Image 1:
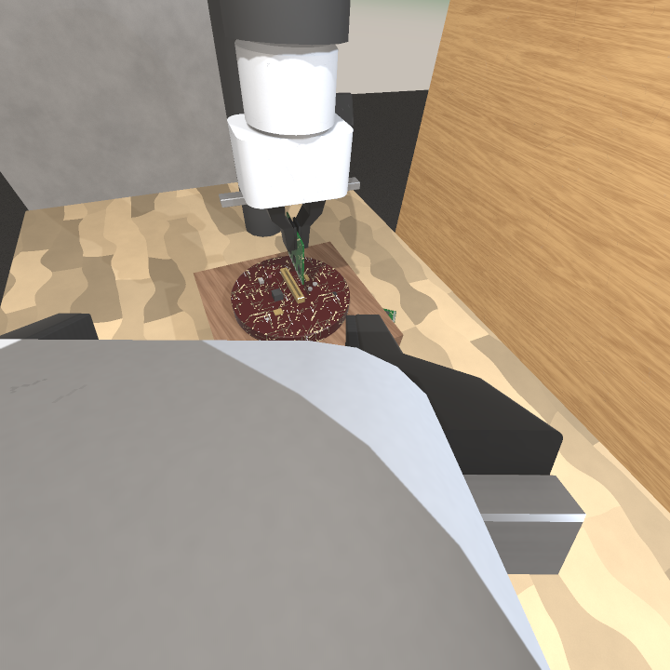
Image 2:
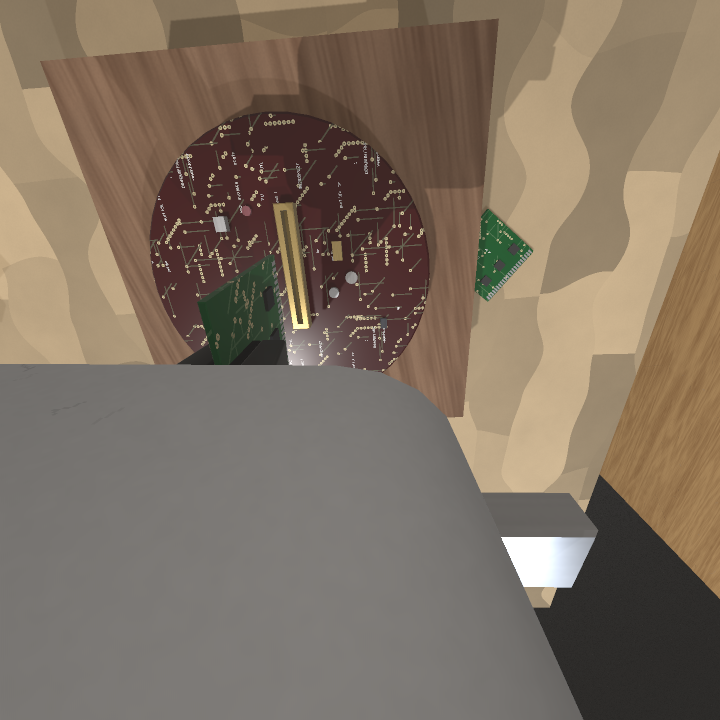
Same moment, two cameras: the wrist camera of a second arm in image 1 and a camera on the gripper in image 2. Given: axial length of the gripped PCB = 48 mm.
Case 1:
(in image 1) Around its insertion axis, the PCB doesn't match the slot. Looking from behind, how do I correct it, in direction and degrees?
Counter-clockwise by 4°
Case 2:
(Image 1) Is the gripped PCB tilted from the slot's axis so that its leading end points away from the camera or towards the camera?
away
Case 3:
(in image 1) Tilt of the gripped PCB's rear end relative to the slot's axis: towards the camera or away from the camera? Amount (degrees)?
towards, 6 deg
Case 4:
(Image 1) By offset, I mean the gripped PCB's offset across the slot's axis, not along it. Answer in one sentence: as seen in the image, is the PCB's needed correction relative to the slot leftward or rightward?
Its needed correction is leftward.
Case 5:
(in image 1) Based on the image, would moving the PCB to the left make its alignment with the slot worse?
No
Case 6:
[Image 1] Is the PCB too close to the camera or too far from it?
Too close
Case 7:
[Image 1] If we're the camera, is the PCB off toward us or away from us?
toward us
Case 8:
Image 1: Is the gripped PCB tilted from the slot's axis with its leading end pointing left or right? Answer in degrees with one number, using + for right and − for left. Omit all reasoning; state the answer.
-1
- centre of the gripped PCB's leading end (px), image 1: (295, 268)
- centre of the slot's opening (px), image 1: (291, 282)
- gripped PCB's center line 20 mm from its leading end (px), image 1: (295, 252)
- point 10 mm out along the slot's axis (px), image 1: (291, 275)
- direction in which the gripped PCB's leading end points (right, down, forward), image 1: [-0.09, 0.56, 0.83]
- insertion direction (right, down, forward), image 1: [-0.06, 0.63, 0.77]
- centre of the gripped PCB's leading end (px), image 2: (281, 321)
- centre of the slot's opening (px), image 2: (292, 271)
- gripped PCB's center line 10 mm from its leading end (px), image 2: (273, 332)
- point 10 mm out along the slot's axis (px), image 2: (287, 274)
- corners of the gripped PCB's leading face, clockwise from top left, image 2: (269, 255), (274, 255), (290, 374), (286, 374)
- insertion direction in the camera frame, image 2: [0.01, -0.41, 0.91]
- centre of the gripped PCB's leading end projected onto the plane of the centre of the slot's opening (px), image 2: (297, 302)
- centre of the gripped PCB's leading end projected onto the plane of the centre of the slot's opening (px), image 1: (296, 290)
